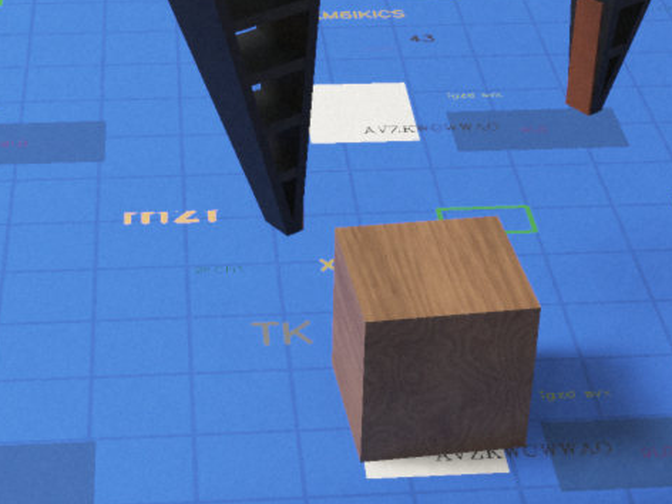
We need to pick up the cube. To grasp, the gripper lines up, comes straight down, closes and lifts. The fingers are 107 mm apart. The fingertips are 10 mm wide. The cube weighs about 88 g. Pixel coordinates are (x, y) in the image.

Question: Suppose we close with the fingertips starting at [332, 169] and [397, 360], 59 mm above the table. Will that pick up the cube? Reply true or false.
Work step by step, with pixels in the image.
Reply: Way in: clear.
Between the pads: nothing. They close 6 mm short of it.
Answer: false
